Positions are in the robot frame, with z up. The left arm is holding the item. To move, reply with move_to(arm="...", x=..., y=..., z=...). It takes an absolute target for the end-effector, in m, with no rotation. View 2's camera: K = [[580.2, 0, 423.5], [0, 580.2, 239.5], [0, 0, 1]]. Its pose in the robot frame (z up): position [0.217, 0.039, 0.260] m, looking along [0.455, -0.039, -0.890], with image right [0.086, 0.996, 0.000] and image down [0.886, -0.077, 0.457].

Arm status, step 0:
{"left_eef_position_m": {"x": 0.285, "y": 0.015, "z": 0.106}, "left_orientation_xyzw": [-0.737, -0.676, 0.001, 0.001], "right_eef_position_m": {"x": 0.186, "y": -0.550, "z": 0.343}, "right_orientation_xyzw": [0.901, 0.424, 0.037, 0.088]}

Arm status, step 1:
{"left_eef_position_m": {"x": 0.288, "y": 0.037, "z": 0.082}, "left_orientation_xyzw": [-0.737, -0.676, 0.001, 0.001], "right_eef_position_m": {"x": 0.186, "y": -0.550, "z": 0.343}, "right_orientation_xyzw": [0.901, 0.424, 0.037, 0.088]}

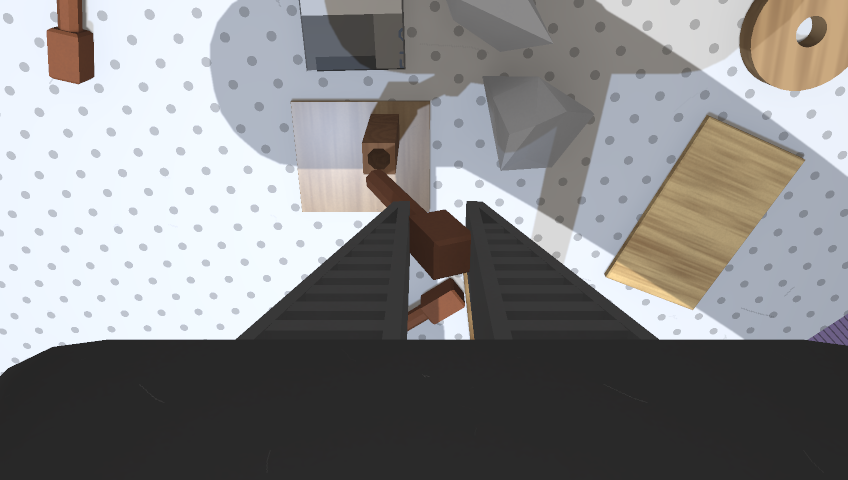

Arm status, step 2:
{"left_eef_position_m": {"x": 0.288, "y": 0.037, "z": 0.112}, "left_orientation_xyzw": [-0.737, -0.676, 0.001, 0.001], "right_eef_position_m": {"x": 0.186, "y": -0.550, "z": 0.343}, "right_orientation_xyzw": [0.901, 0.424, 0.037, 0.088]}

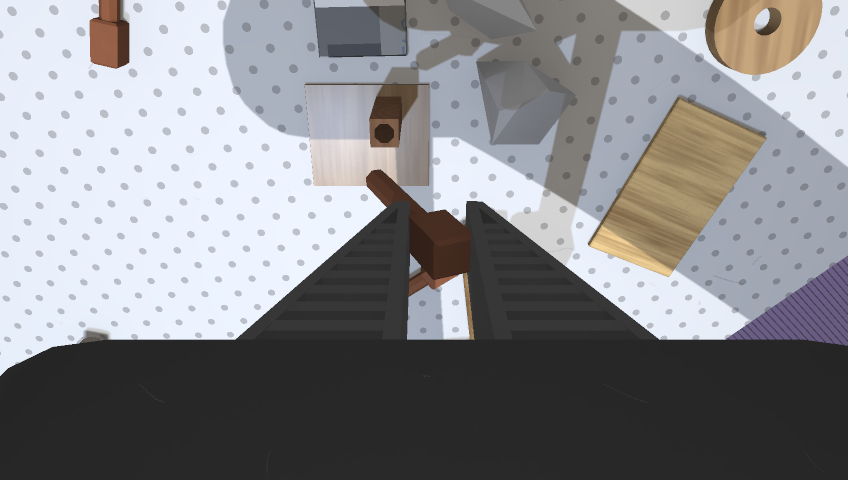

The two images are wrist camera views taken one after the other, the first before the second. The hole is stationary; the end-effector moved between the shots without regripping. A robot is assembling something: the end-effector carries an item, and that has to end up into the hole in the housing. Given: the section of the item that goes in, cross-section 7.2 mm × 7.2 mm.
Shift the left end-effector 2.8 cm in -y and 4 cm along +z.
move_to(arm="left", x=0.288, y=0.009, z=0.152)
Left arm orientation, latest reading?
[-0.737, -0.676, 0.001, 0.001]
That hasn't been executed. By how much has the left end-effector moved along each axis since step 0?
{"x": 0.003, "y": 0.022, "z": 0.006}
